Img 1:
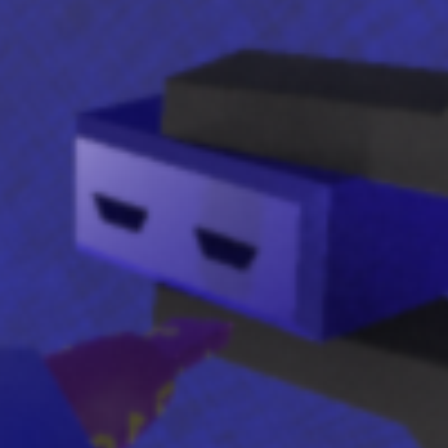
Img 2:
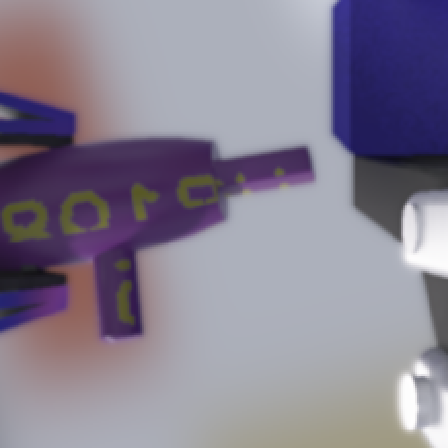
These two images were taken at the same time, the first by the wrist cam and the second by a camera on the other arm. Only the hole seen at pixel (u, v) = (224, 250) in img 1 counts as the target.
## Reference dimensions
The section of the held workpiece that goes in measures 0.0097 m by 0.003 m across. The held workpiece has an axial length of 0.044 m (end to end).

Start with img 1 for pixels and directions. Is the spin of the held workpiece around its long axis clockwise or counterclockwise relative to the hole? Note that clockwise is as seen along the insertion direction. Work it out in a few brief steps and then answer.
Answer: Across its tip, its midline runs from (202, 319) to (208, 342)
Matched to the hole, that would run from (204, 320) to (206, 341)
So it's rolled about 13° counterclockwise
So: counterclockwise

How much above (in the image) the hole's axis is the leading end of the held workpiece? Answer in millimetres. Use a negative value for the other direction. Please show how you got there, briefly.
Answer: Tip at (205, 331), hole at (224, 250)
Gap along the axis ≈ 2.9 mm
Pushed straight in, it lands at (223, 324)
Its miss has a component of 70.2 px down in the image
Scale that way ≈ 8.6 px/mm
Offset = 70.2 / 8.6 = 8.2 mm
So: -8.2

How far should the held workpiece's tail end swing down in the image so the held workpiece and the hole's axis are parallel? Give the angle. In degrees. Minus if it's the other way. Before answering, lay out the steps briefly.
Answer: Tip at (205, 331)
20 mm back along its center line: (83, 405)
If it were straight, that would be at (76, 377)
The difference has a component of 28.8 px down in the image
At about 9.16 px/mm, that's 28.8 / 9.16 = 3.1 mm
Its tail end leans asin(3.1 / 20) = 9° that way, so its tip points up in the image
So: -9

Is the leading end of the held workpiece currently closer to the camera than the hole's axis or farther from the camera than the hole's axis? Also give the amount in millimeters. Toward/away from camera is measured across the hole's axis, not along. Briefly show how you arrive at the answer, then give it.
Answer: Img 1: tip at (205, 331), hole at (224, 250)
Img 2: tip at (312, 165), hole at (336, 87)
Let g be the gap along the axis, d the offset away from img 1's camera, and s the offset downward in img 1
s ≈ 8.2 mm
In img 1 it looks 4.9 mm out along the axis: 0.73 g + 0.68 d - 0.02 s = 4.9
In img 2 it looks 2.9 mm out along the axis: 1.0 g - 0.05 d + 0.03 s = 2.9
Solving: g = 2.9 mm, d = 4.4 mm
So: 4.4 mm farther

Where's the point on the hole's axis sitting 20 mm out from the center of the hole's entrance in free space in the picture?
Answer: (95, 291)

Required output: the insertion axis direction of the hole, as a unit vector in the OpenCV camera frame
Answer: [0.78, -0.24, 0.58]

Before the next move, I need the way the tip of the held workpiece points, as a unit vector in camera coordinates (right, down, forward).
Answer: [0.74, -0.39, 0.55]

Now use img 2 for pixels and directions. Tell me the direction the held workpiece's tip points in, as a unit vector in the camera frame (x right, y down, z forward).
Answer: [0.99, -0.16, 0.07]

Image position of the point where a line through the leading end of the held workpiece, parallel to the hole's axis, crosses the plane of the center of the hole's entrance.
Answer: (336, 165)

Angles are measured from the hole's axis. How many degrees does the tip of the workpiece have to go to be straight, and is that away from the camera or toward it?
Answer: 3°, toward the camera

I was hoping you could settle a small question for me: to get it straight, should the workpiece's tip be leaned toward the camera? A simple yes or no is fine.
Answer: Yes

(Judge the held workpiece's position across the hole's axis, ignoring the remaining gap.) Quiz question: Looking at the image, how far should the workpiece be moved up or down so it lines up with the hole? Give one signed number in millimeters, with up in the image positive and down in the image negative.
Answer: +9.3 mm

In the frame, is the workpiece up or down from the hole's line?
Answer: It's down from the line in the frame.
